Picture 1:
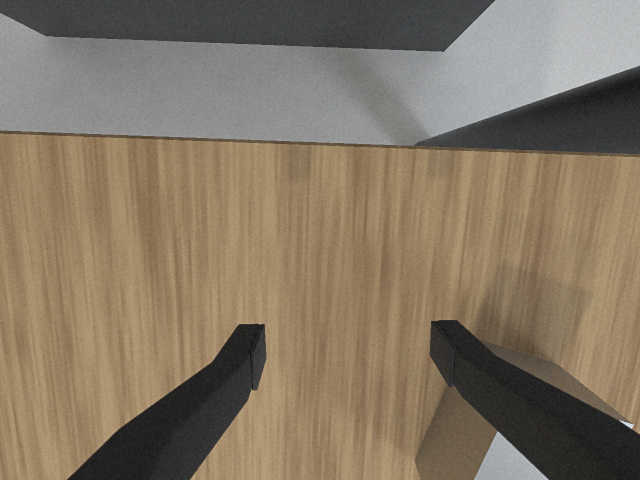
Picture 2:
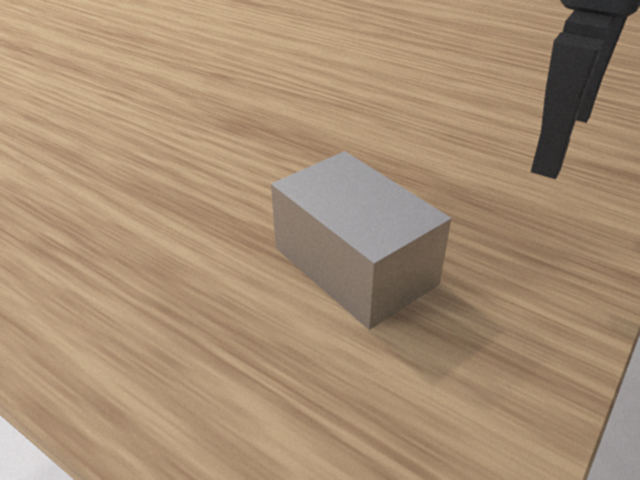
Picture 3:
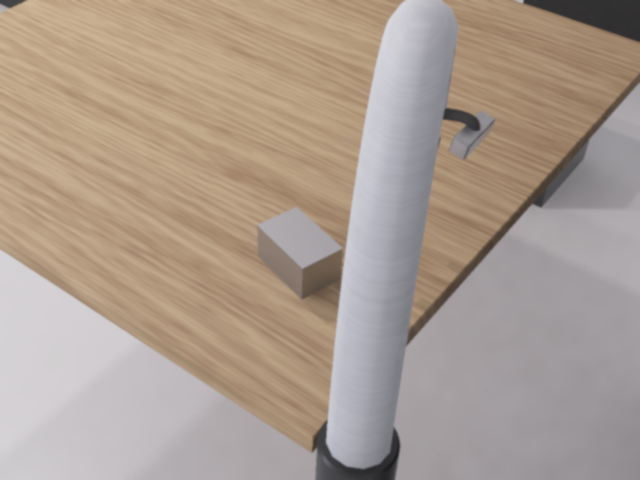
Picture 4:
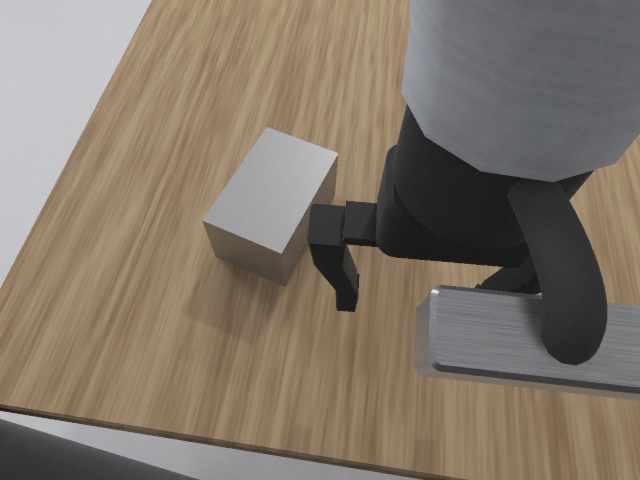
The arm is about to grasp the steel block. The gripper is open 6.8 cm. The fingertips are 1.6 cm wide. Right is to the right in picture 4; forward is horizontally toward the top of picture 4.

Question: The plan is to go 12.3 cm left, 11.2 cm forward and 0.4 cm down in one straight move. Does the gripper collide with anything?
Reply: No.
